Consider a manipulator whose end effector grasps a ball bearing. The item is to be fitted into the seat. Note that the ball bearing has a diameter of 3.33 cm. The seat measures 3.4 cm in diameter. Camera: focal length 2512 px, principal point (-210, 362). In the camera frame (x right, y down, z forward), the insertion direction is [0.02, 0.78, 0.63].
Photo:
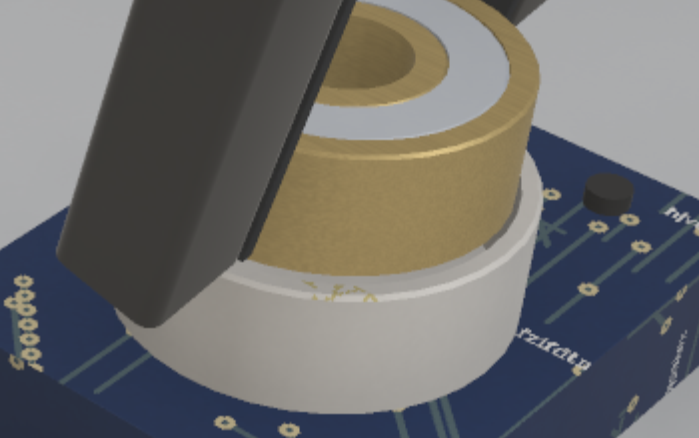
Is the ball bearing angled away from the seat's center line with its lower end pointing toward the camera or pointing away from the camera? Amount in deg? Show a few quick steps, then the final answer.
Lower end at (321, 165)
10 mm back along its center line: (337, 67)
If it were straight, that would be at (334, 68)
The difference has a component of 1.9 px away from the camera
At about 6.27 px/mm, that's 1.9 / 6.27 = 0.3 mm
Its back end leans asin(0.3 / 10) = 2° that way, so its lower end points toward the camera
=> Toward, 2°
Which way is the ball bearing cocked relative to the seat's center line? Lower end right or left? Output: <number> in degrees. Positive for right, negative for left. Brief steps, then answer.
Lower end at (321, 165)
10 mm back along its center line: (337, 67)
If it were straight, that would be at (334, 68)
The difference has a component of 2.0 px right
At about 11.97 px/mm, that's 2.0 / 11.97 = 0.2 mm
Its back end leans asin(0.2 / 10) = 1° that way, so its lower end points left
=> -1
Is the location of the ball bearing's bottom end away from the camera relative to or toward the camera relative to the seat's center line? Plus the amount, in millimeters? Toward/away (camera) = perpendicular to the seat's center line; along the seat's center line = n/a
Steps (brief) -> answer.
Lower end at (321, 165), seat at (326, 169)
Gap along the axis ≈ 2.4 mm
Pushed straight in, it lands at (318, 188)
Its miss has a component of 19.9 px toward the camera
Scale that way ≈ 6.4 px/mm
Offset = 19.9 / 6.4 = 3.1 mm
=> Toward, 3.1 mm
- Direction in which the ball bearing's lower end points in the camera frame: [0.00, 0.79, 0.61]
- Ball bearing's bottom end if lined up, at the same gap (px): (329, 146)
